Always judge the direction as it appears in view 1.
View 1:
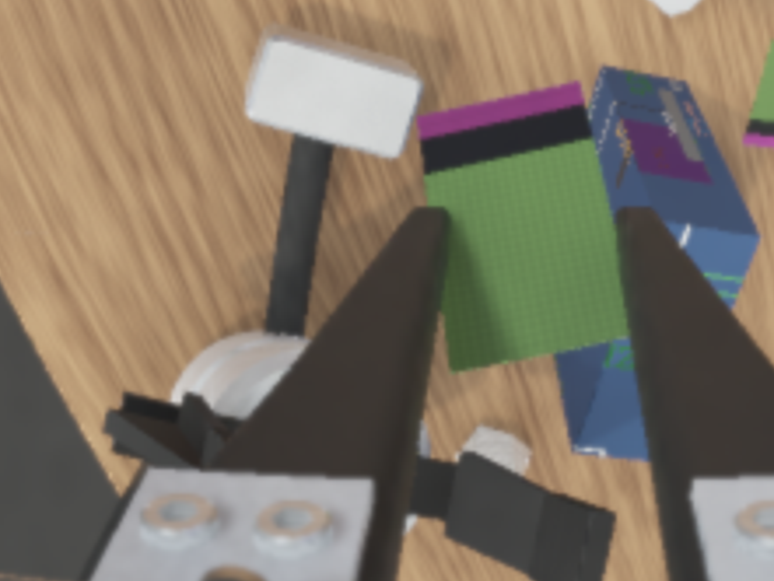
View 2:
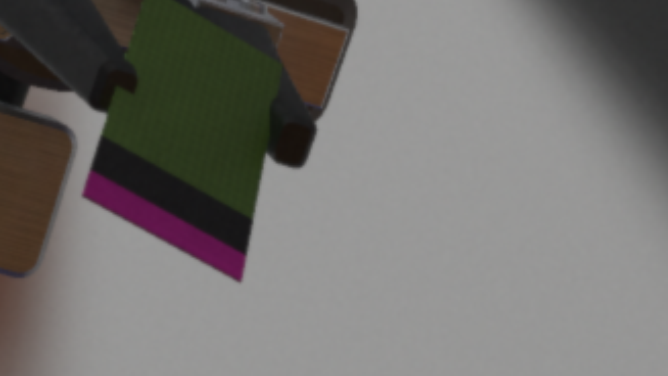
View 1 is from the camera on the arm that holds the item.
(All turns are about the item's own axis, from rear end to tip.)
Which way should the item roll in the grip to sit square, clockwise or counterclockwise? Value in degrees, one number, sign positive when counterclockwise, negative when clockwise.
-9.0
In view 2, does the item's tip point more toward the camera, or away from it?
Toward
